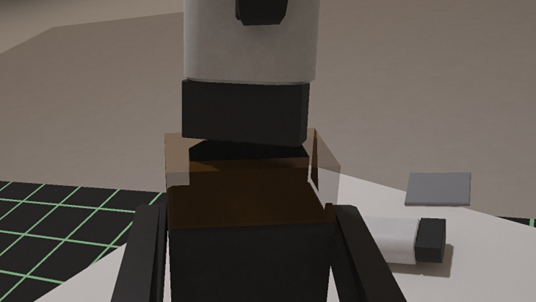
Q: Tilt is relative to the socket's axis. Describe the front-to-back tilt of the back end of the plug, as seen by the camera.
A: Leaning away from the camera
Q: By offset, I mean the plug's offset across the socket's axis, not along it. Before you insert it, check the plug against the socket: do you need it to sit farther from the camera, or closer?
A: Farther
